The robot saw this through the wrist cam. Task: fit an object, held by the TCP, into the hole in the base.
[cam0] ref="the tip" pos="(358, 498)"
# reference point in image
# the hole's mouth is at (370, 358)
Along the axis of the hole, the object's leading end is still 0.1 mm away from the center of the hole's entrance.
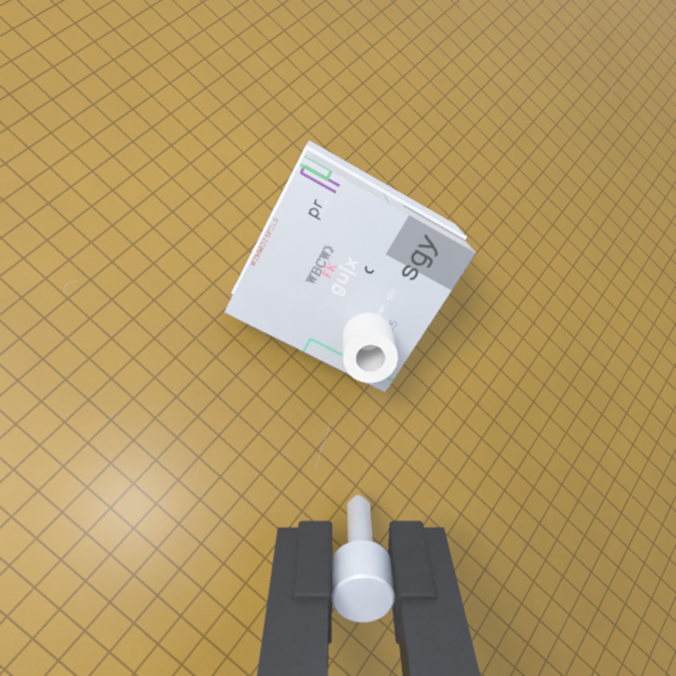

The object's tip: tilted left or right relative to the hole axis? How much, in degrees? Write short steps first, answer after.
Tip at (358, 498)
30 mm back along its center line: (362, 575)
If it were straight, that would be at (362, 575)
The difference has a component of 0.0 px right
At about 4.1 px/mm, that's 0.0 / 4.1 = 0.0 mm
Its back end leans asin(0.0 / 30) = 0° that way
Answer: 0 degrees

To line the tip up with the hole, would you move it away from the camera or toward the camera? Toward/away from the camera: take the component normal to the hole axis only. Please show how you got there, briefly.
Tip at (358, 498), hole at (370, 358)
Gap along the axis ≈ 0.1 mm
Pushed straight in, it lands at (358, 497)
Its miss has a component of 137.7 px away from the camera
Scale that way ≈ 3.12 px/mm
Offset = 137.7 / 3.12 = 44.1 mm
Answer: toward
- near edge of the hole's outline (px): (369, 344)
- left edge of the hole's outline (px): (355, 359)
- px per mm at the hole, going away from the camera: 3.5
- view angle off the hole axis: 25 degrees
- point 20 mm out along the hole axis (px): (374, 394)
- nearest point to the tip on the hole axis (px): (370, 358)
